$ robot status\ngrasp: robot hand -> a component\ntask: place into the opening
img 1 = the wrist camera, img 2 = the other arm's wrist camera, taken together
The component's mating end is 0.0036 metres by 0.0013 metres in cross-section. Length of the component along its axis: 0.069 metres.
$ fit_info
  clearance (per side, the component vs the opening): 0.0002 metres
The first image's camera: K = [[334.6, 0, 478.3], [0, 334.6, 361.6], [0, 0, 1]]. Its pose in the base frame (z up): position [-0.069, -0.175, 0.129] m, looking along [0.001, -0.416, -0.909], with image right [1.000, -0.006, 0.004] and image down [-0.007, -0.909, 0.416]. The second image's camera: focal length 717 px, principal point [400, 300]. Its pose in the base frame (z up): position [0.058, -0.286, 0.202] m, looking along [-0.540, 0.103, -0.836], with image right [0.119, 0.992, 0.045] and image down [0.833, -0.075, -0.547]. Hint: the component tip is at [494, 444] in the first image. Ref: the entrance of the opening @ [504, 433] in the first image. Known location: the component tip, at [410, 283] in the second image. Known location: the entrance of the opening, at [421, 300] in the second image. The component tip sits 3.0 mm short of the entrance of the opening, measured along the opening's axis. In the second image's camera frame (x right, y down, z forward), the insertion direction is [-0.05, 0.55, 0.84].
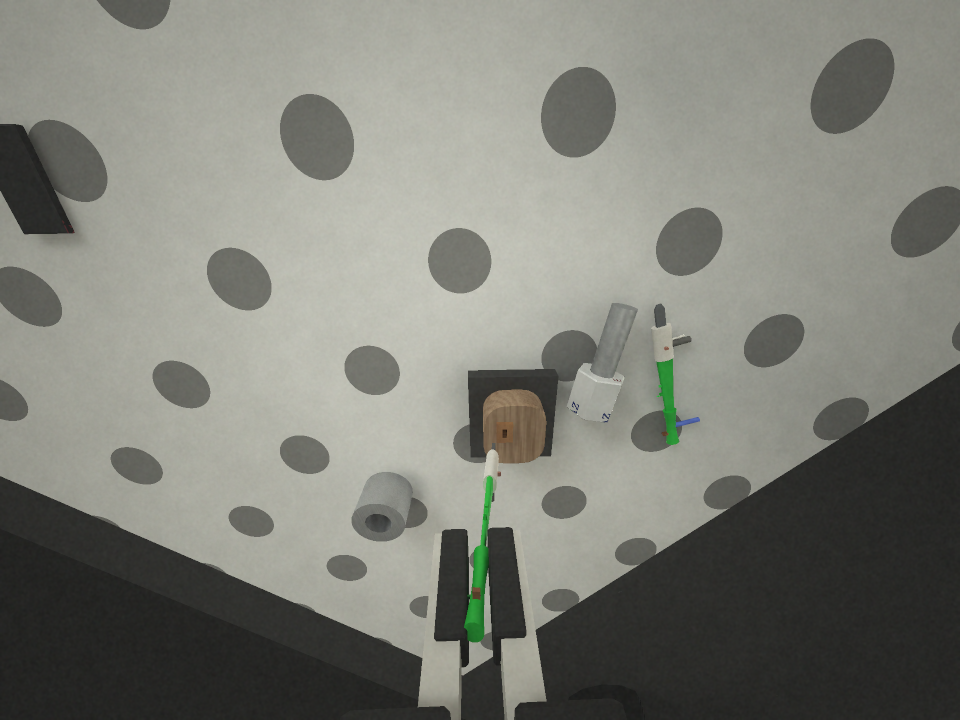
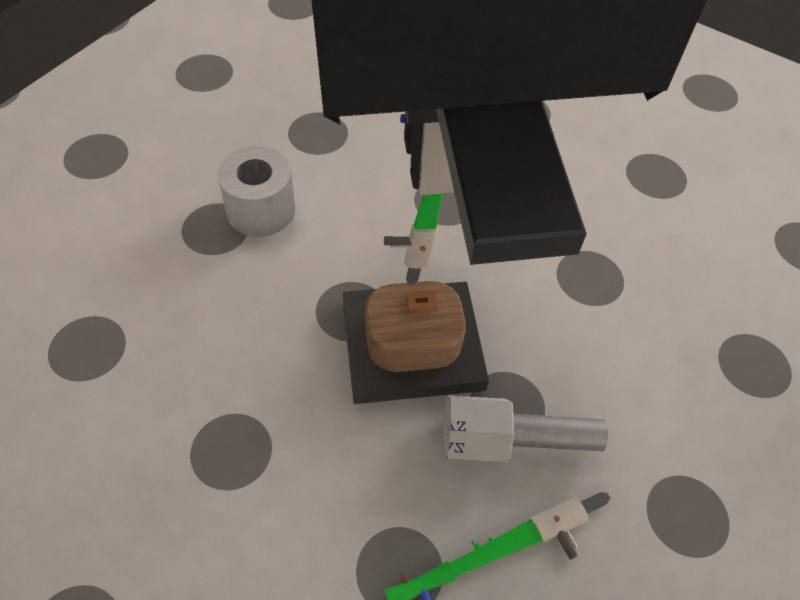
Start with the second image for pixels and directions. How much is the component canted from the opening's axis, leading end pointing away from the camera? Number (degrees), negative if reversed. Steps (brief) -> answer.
Leading end at [410, 283]
30 mm back along its center line: [428, 211]
If it were straight, that would be at [417, 220]
The difference has a component of 11.1 px further from the camera
At about 2.85 px/mm, that's 11.1 / 2.85 = 3.9 mm
Its rear end leans asin(3.9 / 30) = 7° that way, so its leading end points nearer to the camera
Final answer: -7
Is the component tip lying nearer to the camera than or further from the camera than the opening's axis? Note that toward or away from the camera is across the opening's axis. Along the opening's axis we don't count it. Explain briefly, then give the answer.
The second image: leading end at [410, 283], opening at [421, 300]
The first image: leading end at [494, 444], opening at [504, 433]
Let g be the gap along the axis, d the offset away from the second image's camera, and s the offset to the right in the second image
s ≈ -3.9 mm
In the second image it looks 4.6 mm out along the axis: 0.55 g + 0.83 d + 0.01 s = 4.6
In the first image it looks 3.7 mm out along the axis: 0.6 g - 0.28 d - 0.75 s = 3.7
Solving: g = 3.0 mm, d = 3.6 mm
Final answer: further
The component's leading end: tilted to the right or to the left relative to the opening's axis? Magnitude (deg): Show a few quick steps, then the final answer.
Leading end at [410, 283]
30 mm back along its center line: [428, 211]
If it were straight, that would be at [417, 220]
The difference has a component of 10.2 px to the right
At about 3.71 px/mm, that's 10.2 / 3.71 = 2.7 mm
Its rear end leans asin(2.7 / 30) = 5° that way, so its leading end points to the left
Final answer: left, 5°
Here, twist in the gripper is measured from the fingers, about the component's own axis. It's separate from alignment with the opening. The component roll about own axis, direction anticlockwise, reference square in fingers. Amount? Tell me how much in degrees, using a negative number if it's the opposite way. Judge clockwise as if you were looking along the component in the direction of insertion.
-1
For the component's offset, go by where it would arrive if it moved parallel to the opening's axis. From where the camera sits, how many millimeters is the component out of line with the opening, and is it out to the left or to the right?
3.9 mm, to the left
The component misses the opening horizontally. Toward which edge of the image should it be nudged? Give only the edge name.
right
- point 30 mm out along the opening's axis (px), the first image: [511, 491]
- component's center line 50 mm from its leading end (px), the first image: [482, 551]
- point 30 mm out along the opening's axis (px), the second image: [429, 239]
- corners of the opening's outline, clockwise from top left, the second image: [414, 298], [427, 297], [428, 302], [415, 303]
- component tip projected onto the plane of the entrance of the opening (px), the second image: [410, 289]
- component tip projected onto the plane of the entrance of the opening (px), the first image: [493, 439]
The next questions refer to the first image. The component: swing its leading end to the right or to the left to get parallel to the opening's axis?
left
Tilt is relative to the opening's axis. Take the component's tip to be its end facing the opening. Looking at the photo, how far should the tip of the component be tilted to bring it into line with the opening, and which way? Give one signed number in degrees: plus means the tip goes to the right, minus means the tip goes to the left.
-5°
